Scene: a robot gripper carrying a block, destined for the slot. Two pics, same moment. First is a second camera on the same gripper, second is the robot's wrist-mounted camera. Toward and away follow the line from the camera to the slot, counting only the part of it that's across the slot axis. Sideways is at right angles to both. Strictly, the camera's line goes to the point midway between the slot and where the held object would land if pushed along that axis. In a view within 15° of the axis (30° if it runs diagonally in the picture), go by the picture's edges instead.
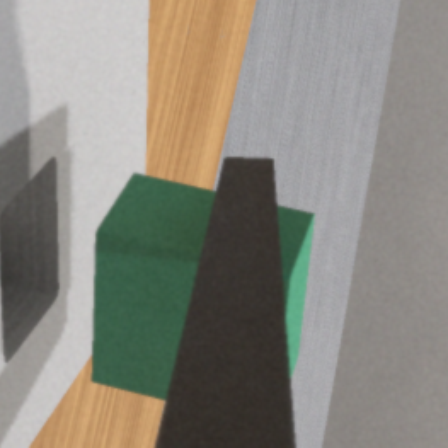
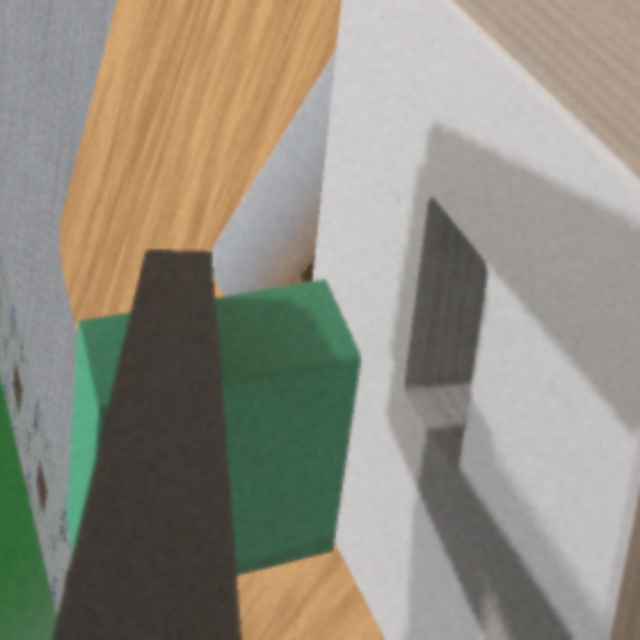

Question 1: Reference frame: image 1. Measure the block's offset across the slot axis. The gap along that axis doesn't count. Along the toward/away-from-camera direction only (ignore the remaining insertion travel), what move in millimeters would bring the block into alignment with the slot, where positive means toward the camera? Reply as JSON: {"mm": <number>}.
{"mm": -4.2}
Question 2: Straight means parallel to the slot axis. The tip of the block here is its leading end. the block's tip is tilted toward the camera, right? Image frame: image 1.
yes
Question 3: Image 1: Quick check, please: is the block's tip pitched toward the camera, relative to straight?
Yes
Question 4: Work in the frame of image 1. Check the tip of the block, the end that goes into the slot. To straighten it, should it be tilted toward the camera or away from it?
Away from it
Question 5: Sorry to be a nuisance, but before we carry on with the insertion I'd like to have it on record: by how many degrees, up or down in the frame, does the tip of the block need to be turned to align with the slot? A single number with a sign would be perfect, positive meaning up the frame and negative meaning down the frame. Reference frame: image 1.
+4°
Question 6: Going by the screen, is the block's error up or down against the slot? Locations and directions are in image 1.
The error is up on the screen.
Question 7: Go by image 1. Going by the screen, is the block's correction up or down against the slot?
The correction is down on the screen.
